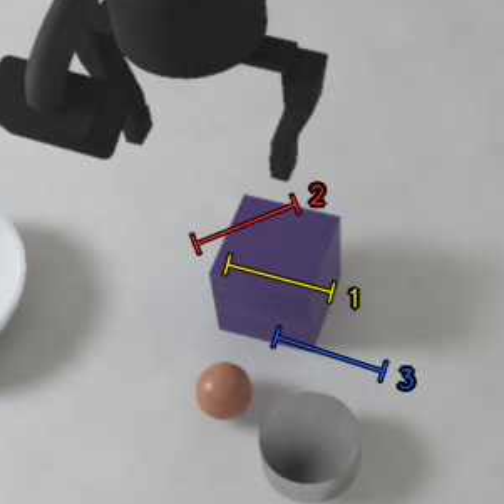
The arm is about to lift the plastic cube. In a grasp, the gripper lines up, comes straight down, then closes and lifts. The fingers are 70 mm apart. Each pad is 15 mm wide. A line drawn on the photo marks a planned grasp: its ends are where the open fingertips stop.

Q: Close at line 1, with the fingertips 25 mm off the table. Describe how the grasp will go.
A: It's held firmly, and lifts cleanly.
